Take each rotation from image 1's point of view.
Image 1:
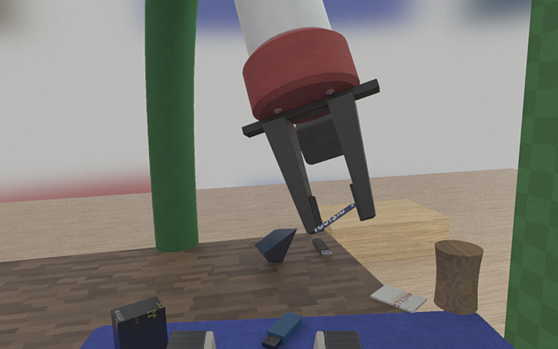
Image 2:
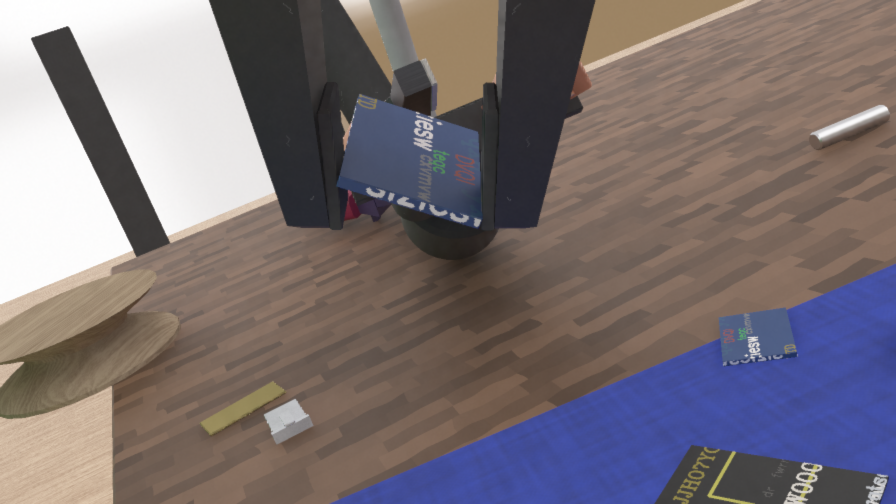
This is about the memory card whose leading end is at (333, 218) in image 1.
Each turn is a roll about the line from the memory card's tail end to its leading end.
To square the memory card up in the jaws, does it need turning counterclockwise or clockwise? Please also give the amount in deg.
clockwise, 19 deg
